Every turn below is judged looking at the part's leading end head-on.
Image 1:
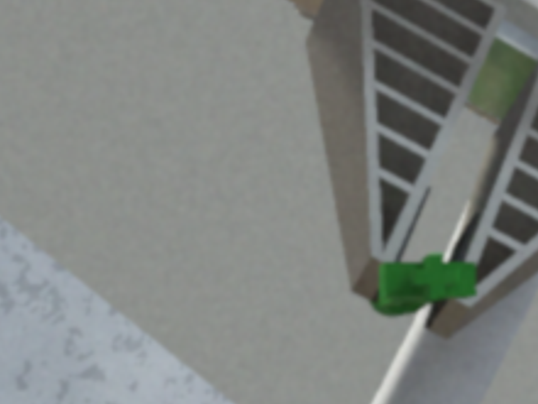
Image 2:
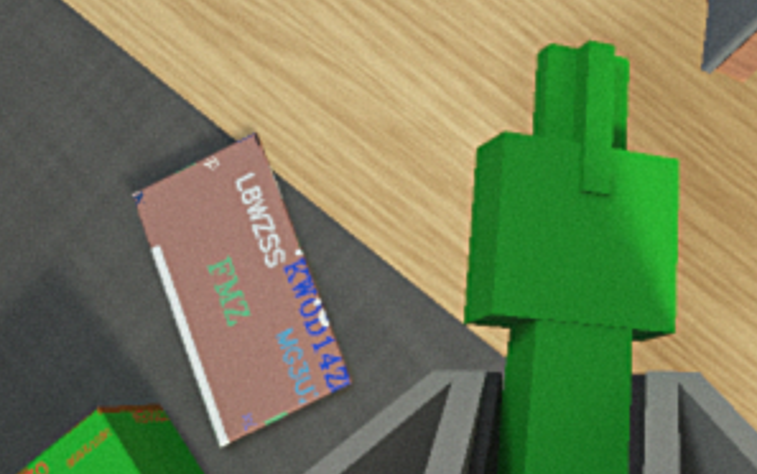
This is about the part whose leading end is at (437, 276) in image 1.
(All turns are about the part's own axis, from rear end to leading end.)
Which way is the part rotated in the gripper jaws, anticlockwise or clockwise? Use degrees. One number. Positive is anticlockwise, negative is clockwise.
28

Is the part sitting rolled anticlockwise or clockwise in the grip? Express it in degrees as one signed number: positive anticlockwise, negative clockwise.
28
